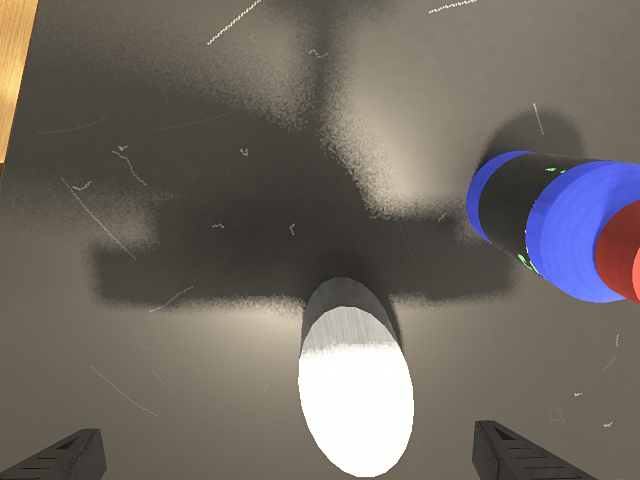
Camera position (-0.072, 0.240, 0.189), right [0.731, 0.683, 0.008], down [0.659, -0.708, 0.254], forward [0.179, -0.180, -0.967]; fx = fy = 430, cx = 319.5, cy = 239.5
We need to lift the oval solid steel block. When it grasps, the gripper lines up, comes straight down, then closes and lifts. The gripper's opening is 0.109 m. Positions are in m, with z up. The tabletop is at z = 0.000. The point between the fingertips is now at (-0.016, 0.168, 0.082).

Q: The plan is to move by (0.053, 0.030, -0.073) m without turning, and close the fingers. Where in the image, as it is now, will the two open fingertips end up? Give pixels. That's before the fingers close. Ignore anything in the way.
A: (309, 360) and (541, 355)

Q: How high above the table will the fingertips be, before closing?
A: 0.008 m

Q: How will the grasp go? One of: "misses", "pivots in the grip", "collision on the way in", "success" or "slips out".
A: collision on the way in

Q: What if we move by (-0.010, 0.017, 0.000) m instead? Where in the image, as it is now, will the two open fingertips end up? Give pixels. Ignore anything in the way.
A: (111, 391) and (496, 383)

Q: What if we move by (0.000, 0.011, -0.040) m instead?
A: (170, 356) and (457, 350)

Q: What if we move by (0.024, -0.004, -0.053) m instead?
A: (203, 397) and (459, 391)
